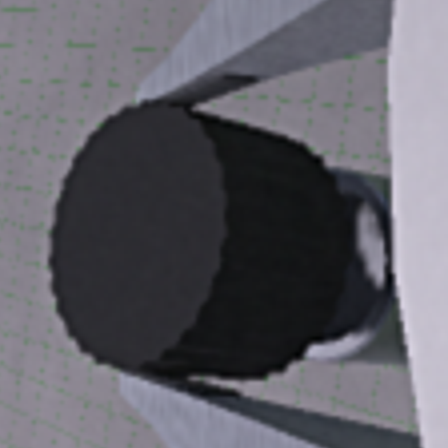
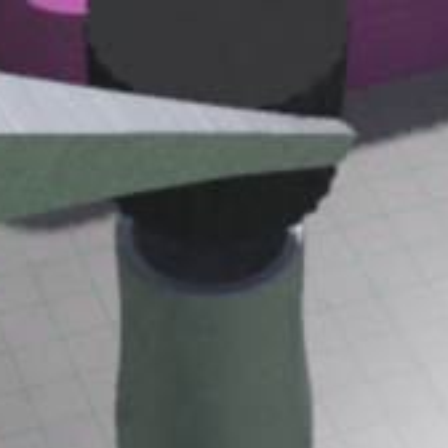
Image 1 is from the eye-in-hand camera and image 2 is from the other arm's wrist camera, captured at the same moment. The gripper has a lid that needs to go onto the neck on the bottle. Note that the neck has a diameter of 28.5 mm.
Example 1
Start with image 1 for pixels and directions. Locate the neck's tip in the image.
[322, 263]
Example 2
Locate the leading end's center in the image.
[255, 256]
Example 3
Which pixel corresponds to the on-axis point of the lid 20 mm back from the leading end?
[145, 235]
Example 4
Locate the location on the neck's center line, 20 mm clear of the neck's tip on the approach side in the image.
[222, 252]
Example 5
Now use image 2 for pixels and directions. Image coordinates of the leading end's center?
[215, 156]
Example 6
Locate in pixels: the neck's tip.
[209, 229]
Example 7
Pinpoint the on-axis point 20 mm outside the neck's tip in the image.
[206, 114]
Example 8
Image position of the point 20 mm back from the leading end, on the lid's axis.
[217, 35]
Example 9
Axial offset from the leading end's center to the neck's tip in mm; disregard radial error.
12.5 mm
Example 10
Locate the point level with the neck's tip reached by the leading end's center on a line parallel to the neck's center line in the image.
[217, 226]
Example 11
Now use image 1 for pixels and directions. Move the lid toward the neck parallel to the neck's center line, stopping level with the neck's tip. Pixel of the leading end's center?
[315, 263]
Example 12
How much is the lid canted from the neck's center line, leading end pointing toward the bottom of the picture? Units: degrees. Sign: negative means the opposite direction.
3
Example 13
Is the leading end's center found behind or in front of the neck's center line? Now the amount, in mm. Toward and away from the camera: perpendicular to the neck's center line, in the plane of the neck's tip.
behind, 1.2 mm
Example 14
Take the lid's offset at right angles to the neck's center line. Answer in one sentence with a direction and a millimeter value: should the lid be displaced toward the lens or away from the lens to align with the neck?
It should be displaced 1.2 mm toward the lens.
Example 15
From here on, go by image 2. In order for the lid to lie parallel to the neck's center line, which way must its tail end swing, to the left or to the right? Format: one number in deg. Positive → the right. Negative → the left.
-1
